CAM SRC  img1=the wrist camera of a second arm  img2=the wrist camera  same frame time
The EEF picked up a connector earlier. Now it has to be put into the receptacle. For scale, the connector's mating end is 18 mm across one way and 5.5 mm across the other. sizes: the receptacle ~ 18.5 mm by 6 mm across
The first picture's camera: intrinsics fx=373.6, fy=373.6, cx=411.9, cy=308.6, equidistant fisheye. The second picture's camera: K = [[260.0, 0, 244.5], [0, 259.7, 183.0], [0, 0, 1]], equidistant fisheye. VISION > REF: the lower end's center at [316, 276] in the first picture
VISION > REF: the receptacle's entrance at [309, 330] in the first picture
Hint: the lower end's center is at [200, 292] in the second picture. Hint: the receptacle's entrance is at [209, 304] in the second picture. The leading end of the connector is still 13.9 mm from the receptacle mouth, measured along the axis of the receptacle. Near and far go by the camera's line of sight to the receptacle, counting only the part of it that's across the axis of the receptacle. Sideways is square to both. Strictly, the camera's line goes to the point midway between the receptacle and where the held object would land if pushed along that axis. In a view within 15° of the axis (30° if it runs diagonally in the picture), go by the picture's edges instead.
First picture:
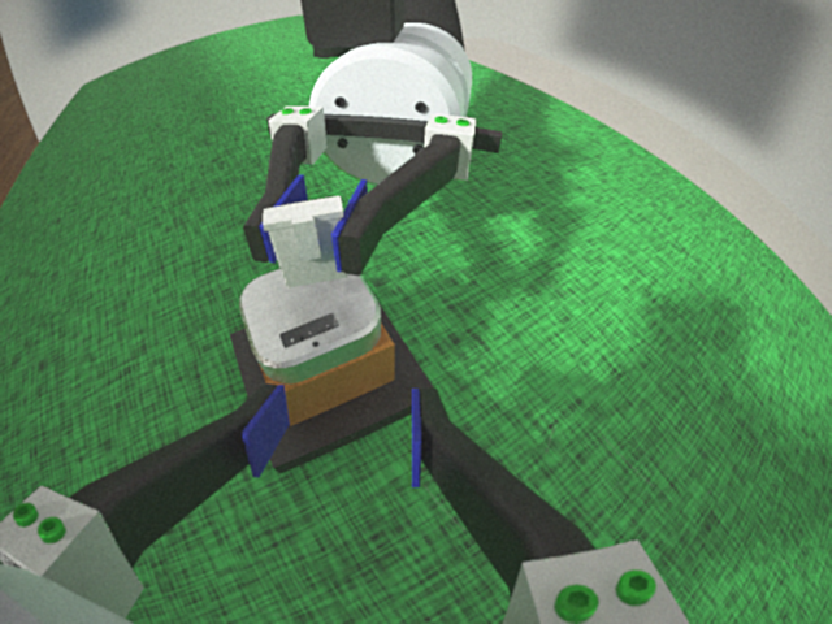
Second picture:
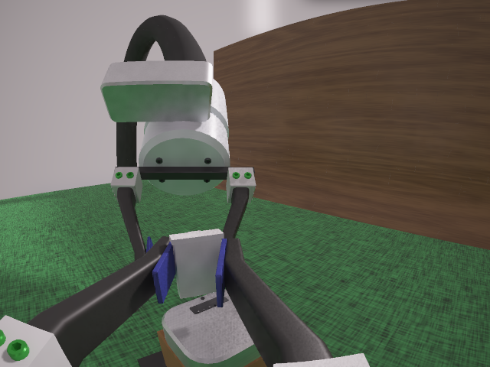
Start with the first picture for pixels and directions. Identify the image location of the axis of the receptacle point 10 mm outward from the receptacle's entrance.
[303, 310]
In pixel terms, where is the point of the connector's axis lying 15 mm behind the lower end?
[308, 239]
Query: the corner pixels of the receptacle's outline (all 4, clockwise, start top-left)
[278, 334], [333, 312], [340, 326], [284, 349]
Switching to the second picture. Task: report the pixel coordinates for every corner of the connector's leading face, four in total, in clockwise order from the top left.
[177, 292], [219, 284], [224, 290], [180, 299]
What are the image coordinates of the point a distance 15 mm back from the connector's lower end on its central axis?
[198, 258]
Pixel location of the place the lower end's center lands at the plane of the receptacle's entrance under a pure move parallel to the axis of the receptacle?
[203, 317]
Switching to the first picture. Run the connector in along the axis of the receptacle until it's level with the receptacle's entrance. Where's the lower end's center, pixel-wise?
[323, 306]
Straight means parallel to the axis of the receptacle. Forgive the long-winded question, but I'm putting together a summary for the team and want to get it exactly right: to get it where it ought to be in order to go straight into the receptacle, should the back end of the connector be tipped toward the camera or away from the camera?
Away
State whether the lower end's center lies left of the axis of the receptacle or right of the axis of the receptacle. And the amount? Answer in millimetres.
6.3 mm right
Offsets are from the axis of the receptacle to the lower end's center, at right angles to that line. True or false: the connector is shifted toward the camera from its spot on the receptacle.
False
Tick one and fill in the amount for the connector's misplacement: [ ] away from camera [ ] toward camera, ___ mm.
Away from camera, 7.8 mm
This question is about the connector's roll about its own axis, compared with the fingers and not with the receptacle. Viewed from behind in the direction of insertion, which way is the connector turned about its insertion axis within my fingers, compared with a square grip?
Anticlockwise
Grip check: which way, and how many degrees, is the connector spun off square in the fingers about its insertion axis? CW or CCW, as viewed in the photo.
CCW 24°
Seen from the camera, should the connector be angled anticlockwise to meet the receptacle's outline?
Yes
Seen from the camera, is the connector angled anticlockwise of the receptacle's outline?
No
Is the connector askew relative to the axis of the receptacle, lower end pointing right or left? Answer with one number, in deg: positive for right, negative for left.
1
